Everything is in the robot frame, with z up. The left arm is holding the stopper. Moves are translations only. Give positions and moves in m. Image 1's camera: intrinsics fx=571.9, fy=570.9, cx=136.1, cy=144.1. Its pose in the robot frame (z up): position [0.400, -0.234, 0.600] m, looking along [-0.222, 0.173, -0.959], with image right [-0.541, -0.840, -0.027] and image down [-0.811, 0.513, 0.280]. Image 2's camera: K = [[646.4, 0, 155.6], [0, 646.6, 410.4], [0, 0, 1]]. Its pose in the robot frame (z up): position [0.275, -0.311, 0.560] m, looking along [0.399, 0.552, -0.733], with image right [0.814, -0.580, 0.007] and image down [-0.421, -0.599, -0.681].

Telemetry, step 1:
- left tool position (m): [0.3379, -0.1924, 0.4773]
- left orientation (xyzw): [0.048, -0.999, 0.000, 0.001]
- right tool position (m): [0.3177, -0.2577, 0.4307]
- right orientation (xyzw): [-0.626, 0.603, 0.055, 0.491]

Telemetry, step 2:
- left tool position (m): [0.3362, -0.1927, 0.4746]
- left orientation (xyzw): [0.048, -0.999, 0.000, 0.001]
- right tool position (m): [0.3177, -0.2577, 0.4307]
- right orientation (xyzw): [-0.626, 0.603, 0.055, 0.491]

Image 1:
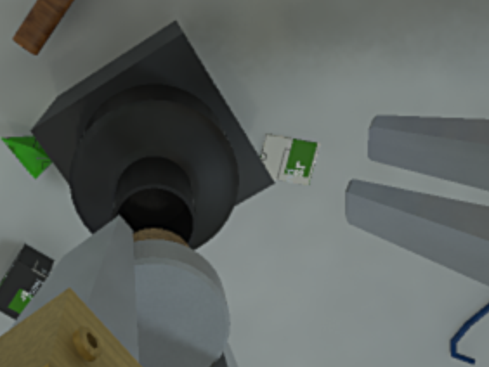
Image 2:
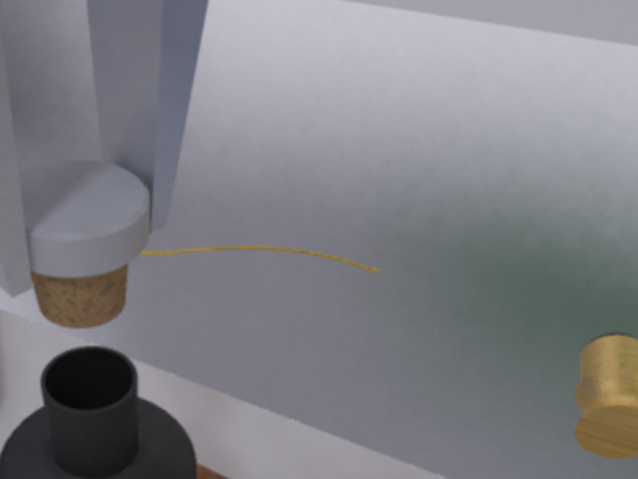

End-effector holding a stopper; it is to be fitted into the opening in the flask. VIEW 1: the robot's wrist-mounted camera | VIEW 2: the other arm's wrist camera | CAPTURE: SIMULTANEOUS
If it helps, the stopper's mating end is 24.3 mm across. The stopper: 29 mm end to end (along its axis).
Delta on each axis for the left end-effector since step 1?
[-0.0017, -0.0003, -0.0027]
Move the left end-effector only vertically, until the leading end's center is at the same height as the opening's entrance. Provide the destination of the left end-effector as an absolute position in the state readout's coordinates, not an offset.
[0.3362, -0.1927, 0.4477]
